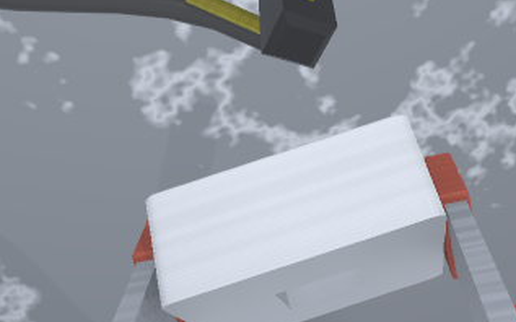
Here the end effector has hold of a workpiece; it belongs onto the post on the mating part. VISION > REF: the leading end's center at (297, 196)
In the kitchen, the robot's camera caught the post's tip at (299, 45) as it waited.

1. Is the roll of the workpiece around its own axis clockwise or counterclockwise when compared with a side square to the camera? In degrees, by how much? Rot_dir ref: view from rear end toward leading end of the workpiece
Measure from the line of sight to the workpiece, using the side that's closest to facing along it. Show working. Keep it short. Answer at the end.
Across its leading end, its midline runs from (184, 233) to (409, 159)
Square to the camera, that would run from (181, 230) to (409, 162)
So it's rolled about 4° counterclockwise
So: 4° counterclockwise

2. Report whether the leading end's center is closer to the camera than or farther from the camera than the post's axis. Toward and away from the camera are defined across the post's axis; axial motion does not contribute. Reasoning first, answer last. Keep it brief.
Leading end at (297, 196), post at (299, 45)
Gap along the axis ≈ 35.1 mm
Pushed straight on, it lands at (286, 72)
Its miss has a component of 25.2 px farther from the camera
Scale that way ≈ 3.46 px/mm
Offset = 25.2 / 3.46 = 7.3 mm
So: Farther

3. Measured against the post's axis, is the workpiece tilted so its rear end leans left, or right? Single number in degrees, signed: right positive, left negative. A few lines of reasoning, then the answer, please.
Leading end at (297, 196)
10 mm back along its center line: (311, 248)
If it were straight, that would be at (301, 241)
The difference has a component of 9.9 px right
At about 5.71 px/mm, that's 9.9 / 5.71 = 1.7 mm
Its rear end leans asin(1.7 / 10) = 10° that way, so its leading end points left
So: +10

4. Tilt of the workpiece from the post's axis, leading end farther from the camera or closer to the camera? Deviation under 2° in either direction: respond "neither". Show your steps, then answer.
If it were straight, the workpiece would be seen about 51° from end-on
It's seen about 71° from end-on
Its rear end leans 71 - 51 = 20° farther from the camera, so its leading end points closer to the camera
So: Closer

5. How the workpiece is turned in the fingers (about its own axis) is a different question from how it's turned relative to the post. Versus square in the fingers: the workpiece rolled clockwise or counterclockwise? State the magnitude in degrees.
0°

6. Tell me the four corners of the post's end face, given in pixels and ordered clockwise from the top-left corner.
(288, 24), (326, 36), (309, 65), (272, 55)

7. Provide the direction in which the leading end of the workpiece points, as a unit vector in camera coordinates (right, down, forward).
[-0.27, -0.80, 0.53]

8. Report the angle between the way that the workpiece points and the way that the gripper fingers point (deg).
44

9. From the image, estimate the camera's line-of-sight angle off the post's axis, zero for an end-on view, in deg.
39

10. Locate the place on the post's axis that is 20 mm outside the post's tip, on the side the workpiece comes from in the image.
(306, 108)

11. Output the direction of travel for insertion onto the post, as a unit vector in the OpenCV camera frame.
[-0.08, -0.60, 0.79]

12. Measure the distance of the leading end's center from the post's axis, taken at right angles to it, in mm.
8.1
